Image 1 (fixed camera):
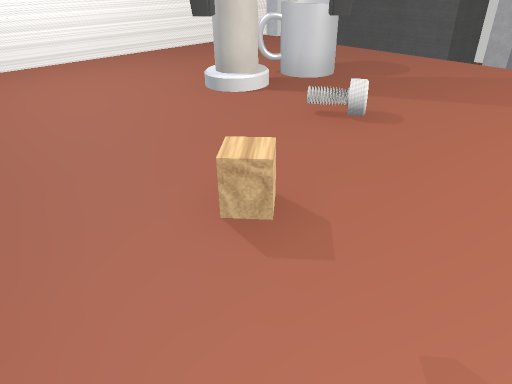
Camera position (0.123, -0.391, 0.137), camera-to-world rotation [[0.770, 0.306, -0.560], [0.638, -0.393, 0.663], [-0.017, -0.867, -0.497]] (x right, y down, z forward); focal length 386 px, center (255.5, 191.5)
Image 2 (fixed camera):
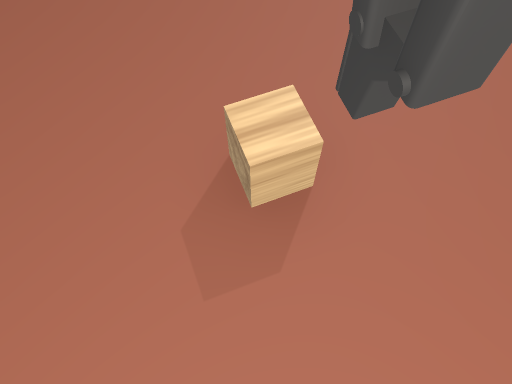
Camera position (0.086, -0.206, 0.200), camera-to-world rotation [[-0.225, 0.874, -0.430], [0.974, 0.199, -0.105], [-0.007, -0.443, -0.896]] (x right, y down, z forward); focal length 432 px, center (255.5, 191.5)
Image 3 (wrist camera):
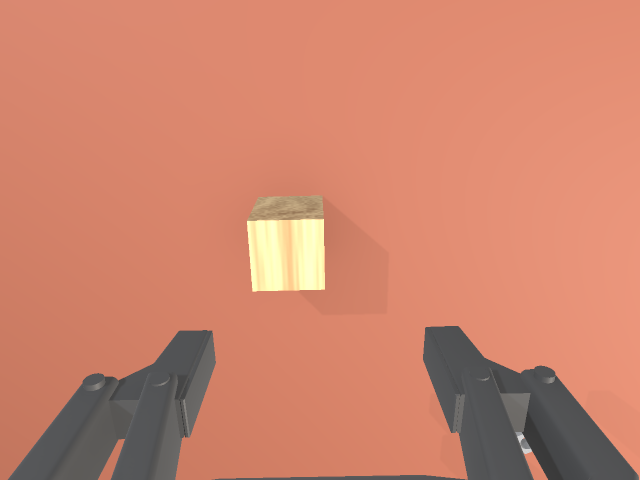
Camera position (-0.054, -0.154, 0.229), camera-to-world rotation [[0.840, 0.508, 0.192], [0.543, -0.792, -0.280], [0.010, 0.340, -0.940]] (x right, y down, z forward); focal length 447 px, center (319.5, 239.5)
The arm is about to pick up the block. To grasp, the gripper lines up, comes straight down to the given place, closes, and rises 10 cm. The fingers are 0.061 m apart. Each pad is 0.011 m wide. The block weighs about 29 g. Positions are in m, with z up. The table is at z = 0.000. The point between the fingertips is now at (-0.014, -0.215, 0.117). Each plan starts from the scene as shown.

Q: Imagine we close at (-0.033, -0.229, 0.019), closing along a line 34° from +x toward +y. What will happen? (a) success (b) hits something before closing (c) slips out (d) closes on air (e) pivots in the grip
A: a

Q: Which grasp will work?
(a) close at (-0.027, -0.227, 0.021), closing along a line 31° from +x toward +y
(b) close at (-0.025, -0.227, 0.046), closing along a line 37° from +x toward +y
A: (a)

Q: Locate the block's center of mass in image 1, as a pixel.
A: (248, 177)

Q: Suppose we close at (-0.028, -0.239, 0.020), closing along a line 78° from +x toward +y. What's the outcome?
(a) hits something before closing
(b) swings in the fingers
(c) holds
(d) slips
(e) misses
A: a

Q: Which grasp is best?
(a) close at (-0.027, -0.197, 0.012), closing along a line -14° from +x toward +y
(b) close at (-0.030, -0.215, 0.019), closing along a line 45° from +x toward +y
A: (b)
